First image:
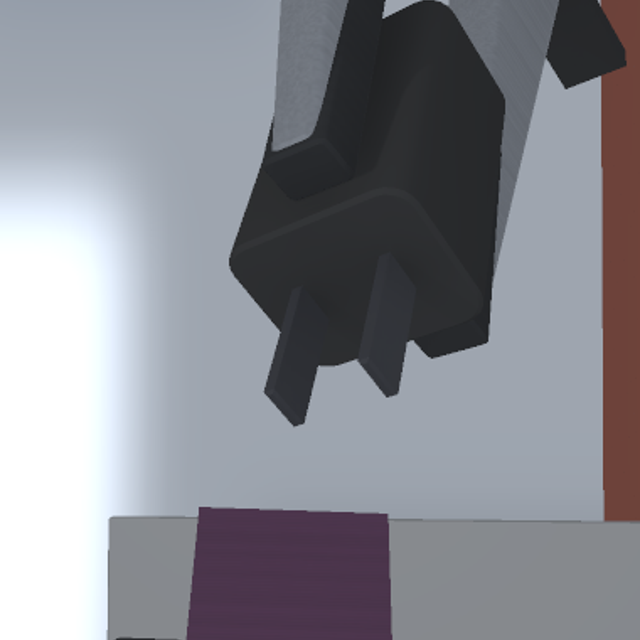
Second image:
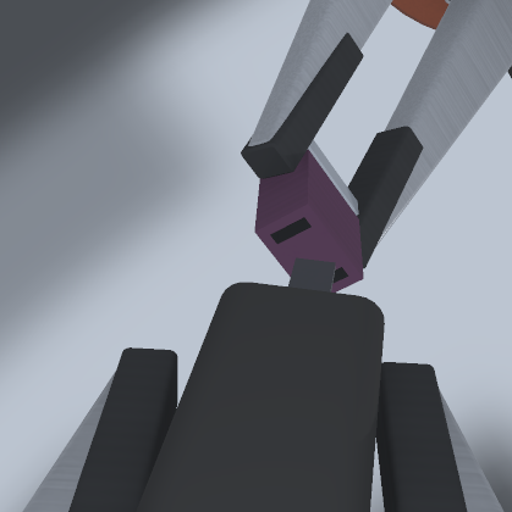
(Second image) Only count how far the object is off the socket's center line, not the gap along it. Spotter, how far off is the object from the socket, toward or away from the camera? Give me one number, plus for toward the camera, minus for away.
+4.6 mm
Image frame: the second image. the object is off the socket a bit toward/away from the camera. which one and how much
toward, 4.6 mm
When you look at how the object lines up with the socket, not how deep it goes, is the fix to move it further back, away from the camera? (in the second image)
Yes
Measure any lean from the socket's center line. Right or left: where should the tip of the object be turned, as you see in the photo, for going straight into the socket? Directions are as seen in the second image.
left
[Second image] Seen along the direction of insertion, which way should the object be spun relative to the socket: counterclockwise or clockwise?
It should be spun counterclockwise.
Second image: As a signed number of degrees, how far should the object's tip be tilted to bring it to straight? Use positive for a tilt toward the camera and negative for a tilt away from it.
+7°
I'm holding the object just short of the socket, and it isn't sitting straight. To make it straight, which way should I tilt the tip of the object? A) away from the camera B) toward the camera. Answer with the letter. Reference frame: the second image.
B
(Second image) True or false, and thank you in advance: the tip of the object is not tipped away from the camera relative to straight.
False
